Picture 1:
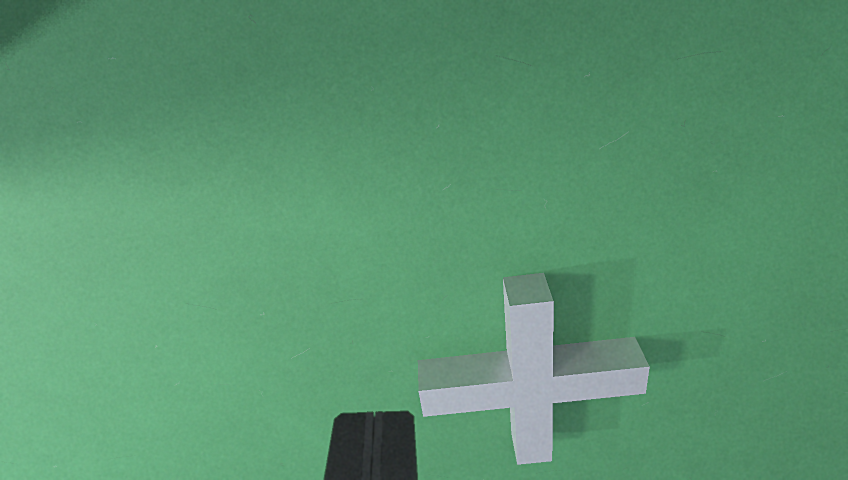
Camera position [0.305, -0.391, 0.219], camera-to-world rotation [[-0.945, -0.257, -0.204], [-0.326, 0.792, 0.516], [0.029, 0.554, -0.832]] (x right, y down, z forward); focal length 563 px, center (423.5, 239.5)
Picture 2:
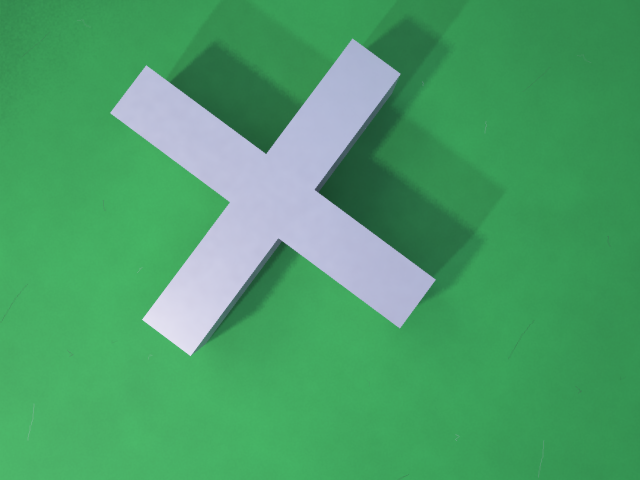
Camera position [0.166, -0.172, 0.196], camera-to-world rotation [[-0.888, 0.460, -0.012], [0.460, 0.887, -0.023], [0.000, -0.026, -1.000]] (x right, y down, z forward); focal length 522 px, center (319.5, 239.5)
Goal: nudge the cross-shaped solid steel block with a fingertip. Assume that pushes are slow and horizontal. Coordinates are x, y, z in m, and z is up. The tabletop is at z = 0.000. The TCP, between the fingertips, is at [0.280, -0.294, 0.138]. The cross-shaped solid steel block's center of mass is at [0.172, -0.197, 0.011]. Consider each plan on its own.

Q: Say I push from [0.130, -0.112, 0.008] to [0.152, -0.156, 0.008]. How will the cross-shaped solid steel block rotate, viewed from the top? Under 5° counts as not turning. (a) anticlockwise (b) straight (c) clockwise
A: b

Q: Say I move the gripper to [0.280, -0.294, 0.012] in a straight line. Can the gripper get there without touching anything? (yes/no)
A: yes

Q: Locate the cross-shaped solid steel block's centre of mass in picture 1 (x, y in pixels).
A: [529, 376]

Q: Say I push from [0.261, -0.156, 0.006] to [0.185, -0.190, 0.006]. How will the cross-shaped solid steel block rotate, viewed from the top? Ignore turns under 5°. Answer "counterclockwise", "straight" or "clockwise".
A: straight

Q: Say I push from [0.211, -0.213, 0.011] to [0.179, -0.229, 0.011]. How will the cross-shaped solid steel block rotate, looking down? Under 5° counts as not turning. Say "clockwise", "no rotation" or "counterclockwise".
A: clockwise

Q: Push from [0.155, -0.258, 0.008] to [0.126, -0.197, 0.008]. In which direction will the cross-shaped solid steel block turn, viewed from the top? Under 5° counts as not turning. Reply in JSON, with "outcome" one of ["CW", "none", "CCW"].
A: {"outcome": "CW"}

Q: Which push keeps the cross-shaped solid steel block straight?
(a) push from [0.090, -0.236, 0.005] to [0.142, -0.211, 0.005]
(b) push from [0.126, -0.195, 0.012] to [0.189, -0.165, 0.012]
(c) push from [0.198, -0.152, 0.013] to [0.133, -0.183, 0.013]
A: (a)

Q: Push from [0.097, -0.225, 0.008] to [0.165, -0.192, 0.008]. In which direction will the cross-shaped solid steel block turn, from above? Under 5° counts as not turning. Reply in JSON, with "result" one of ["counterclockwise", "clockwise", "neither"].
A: {"result": "clockwise"}
